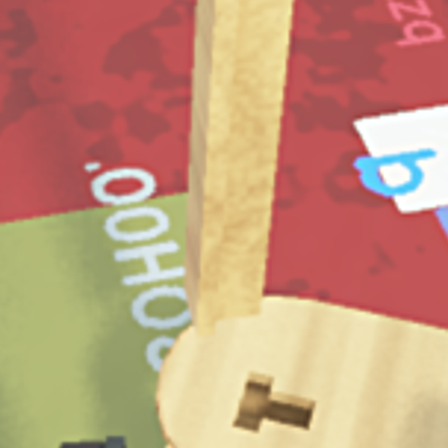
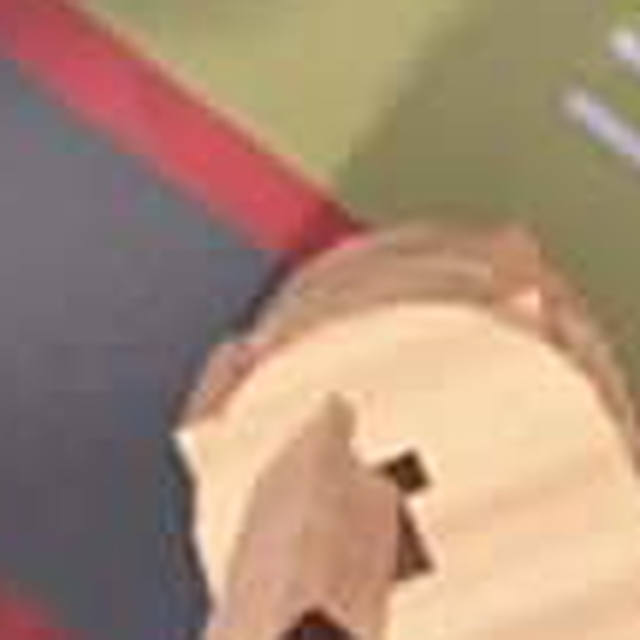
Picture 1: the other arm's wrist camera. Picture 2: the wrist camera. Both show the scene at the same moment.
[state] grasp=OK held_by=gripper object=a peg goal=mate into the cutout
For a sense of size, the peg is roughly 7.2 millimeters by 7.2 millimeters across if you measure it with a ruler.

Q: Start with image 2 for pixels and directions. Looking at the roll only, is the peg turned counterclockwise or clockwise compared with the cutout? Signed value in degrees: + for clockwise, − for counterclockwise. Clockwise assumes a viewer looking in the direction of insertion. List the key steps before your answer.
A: Across its leading end, its midline runs from [294, 433] to [384, 511]
Matched to the cutout, that would run from [315, 418] to [362, 526]
So it's rolled about 26° counterclockwise
Answer: -26
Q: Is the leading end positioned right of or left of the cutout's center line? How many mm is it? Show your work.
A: Leading end at [339, 472], cutout at [382, 527]
Gap along the axis ≈ 13.7 mm
Pushed straight in, it lands at [348, 427]
Its miss has a component of 30.8 px left
Scale that way ≈ 15.34 px/mm
Offset = 30.8 / 15.34 = 2.0 mm
Answer: Left, 2.0 mm
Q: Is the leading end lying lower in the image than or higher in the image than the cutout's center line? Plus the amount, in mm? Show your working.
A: Leading end at [339, 472], cutout at [382, 527]
Gap along the axis ≈ 13.7 mm
Pushed straight in, it lands at [348, 427]
Its miss has a component of 100.2 px up in the image
Scale that way ≈ 14.95 px/mm
Offset = 100.2 / 14.95 = 6.7 mm
Answer: Higher, 6.7 mm
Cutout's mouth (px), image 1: [276, 406]
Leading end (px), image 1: [223, 307]
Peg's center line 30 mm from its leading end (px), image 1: [240, 87]
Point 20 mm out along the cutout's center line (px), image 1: [291, 284]
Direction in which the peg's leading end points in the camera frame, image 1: [-0.02, 0.69, 0.73]
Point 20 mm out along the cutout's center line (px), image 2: [372, 604]
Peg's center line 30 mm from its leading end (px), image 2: [314, 595]
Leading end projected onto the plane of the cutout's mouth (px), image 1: [217, 388]
